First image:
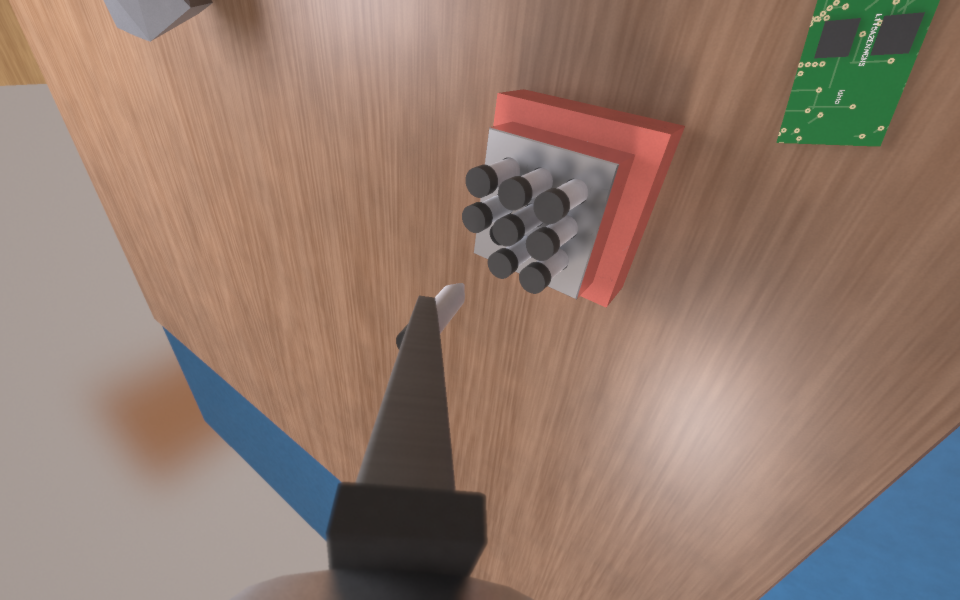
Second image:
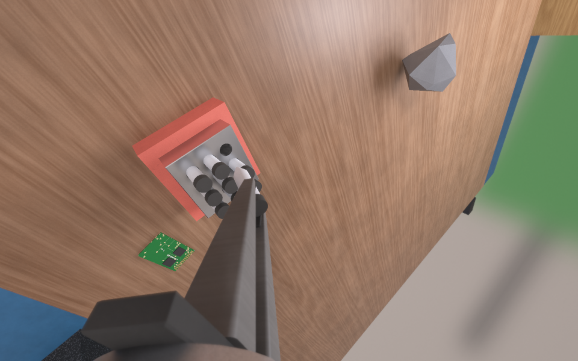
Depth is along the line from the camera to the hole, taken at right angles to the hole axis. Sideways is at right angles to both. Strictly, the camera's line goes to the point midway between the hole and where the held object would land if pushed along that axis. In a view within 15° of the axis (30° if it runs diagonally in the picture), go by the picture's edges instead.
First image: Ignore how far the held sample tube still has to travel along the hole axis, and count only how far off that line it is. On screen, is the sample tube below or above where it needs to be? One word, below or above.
below
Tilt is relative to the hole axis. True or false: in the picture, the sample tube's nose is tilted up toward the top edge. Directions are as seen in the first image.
True
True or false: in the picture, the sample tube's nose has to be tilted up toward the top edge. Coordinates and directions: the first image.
False
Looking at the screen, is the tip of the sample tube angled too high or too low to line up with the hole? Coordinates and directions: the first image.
Too high
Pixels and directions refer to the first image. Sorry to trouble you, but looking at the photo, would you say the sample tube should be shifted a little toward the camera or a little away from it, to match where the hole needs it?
away
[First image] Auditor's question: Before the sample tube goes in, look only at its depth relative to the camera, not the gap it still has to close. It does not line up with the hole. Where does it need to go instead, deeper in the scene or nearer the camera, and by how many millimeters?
Deeper in the scene, 1.1 mm
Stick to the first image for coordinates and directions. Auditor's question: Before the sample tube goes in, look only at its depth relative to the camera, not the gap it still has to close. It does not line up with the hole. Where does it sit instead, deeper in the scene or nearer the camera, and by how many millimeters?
Nearer the camera, 1.1 mm
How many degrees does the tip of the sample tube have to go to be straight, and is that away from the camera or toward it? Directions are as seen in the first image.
10°, toward the camera
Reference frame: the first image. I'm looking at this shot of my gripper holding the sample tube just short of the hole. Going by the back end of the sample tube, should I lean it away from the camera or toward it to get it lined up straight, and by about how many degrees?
Away from the camera, 10°
